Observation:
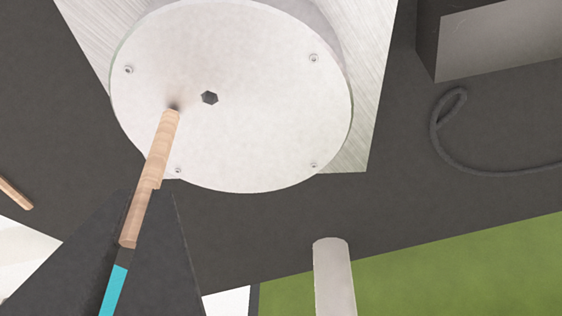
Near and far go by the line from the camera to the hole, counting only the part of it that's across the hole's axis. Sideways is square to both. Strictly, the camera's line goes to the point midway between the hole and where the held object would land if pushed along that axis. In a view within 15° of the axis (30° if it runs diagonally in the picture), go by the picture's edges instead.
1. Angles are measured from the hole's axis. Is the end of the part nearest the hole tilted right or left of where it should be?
left
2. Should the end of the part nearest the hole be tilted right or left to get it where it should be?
right
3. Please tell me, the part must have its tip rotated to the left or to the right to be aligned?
To the right.
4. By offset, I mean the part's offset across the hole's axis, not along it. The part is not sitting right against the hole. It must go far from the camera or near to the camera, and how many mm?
Near to the camera, by 16.3 mm.
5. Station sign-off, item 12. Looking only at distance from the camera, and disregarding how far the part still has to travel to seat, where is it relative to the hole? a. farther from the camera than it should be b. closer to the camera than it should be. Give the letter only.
a
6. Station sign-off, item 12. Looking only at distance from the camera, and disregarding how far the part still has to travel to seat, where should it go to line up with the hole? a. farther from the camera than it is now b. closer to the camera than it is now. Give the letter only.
b
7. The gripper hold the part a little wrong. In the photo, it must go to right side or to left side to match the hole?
Right side
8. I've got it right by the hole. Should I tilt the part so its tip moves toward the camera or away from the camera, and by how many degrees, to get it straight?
Tip away from the camera, 4°
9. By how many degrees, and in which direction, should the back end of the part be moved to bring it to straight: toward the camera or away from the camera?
4°, toward the camera
